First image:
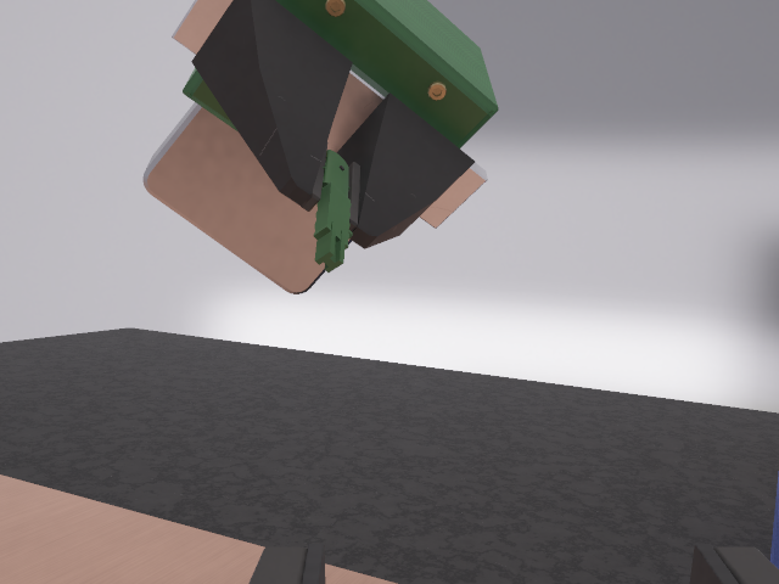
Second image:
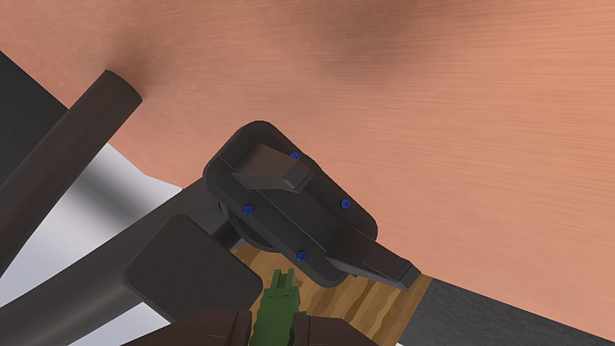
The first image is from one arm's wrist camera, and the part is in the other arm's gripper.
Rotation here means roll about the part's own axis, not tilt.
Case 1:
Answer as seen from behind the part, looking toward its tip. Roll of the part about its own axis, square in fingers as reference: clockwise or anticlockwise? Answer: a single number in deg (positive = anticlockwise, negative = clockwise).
11

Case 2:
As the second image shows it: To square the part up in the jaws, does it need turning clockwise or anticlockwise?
Clockwise

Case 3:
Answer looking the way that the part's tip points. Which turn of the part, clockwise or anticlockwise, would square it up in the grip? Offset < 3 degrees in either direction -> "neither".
Clockwise

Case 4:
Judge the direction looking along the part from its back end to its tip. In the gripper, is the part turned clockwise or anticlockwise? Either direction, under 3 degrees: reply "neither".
Anticlockwise
